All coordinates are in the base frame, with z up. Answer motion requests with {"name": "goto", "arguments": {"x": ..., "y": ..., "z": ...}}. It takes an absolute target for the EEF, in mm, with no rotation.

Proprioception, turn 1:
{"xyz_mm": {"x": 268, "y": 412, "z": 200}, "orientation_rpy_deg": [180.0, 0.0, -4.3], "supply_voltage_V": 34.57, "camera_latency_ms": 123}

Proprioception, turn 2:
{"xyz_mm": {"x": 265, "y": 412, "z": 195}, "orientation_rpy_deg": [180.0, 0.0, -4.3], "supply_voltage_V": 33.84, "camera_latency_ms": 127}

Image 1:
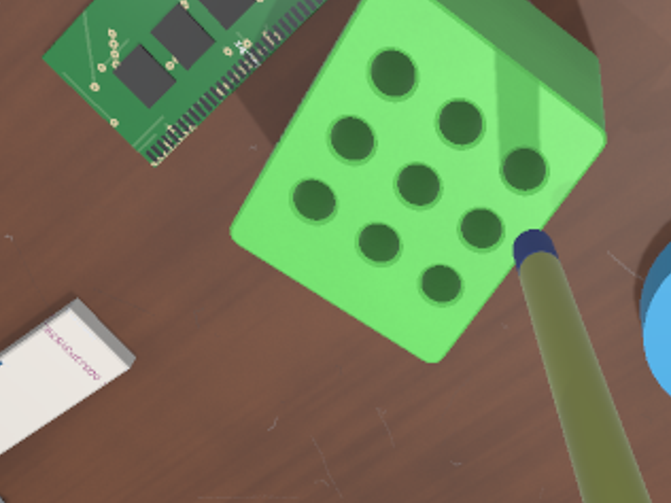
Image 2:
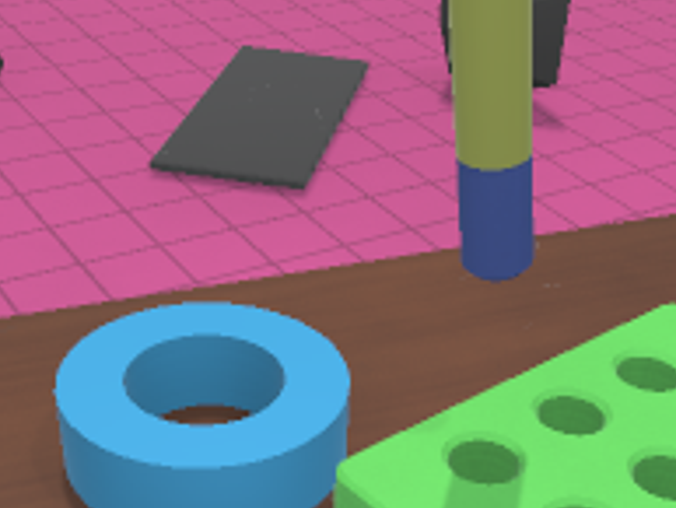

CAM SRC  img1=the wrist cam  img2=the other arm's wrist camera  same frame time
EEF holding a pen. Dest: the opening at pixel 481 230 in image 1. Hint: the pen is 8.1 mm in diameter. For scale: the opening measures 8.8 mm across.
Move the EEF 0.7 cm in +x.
{"name": "goto", "arguments": {"x": 272, "y": 412, "z": 195}}

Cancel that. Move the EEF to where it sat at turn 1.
{"name": "goto", "arguments": {"x": 268, "y": 412, "z": 200}}
